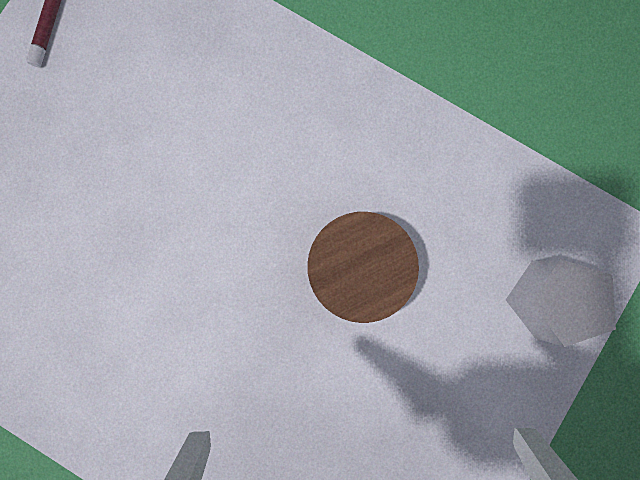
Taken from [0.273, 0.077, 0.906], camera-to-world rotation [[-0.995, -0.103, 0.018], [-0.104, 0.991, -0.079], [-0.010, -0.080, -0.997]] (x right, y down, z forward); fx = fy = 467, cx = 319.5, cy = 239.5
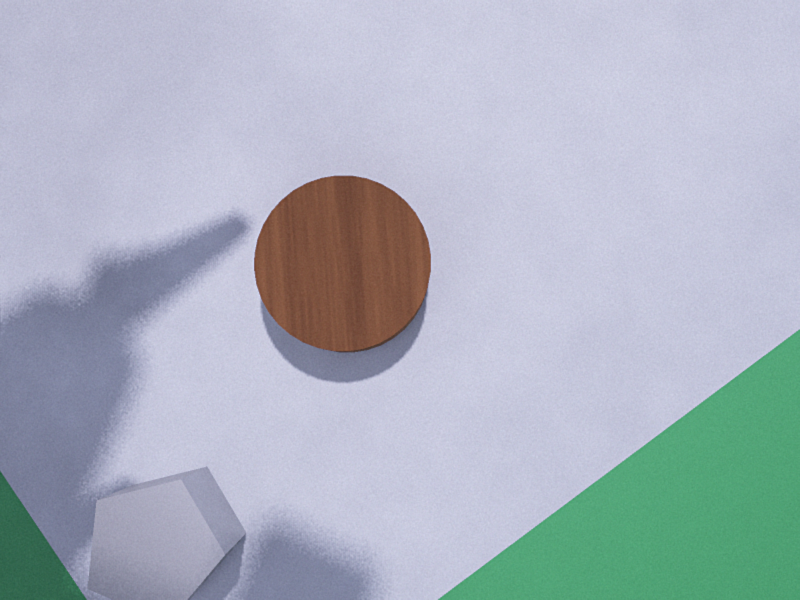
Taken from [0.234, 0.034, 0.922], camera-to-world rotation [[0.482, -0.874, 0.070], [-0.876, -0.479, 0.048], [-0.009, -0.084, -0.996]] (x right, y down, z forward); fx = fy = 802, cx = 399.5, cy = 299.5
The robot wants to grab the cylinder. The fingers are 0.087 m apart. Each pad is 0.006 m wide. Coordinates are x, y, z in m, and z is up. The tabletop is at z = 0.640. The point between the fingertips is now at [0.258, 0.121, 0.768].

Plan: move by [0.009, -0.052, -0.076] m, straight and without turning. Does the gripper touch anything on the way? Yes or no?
No

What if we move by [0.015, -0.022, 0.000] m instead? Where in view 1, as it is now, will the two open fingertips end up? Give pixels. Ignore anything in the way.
[168, 355] and [467, 351]
